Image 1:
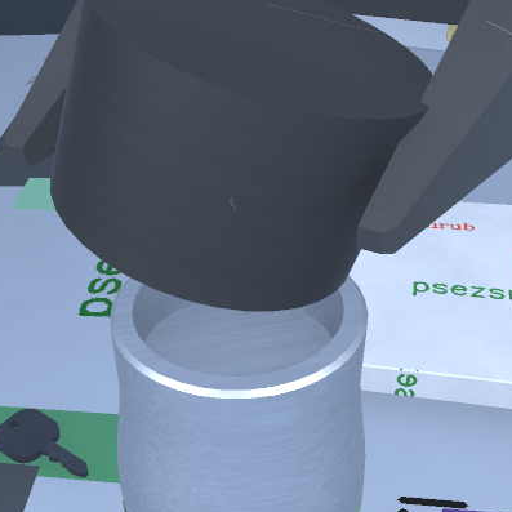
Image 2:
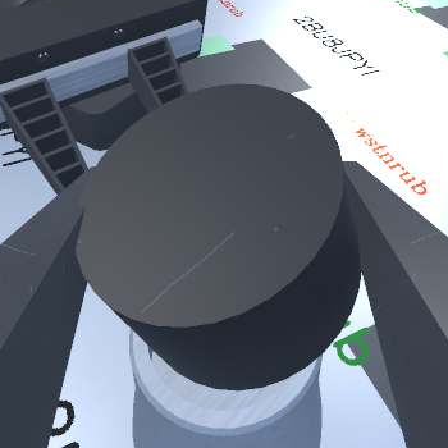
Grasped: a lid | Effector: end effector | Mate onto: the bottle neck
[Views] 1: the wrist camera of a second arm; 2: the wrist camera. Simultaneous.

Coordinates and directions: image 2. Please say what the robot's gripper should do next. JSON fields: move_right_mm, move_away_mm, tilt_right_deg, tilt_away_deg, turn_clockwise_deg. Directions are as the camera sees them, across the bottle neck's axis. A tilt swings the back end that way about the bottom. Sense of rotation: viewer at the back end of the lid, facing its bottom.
{"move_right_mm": -4.4, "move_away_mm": -2.6, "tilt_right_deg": 16, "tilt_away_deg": 10, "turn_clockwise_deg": 0}
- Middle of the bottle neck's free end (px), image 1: [236, 304]
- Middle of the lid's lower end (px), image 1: [203, 212]
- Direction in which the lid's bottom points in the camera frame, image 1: [-0.23, 0.73, 0.64]
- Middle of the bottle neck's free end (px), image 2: [227, 323]
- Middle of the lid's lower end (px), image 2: [246, 259]
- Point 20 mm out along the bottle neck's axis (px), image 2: [227, 269]
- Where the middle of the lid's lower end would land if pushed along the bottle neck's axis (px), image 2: [245, 313]
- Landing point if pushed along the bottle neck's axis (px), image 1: [208, 305]
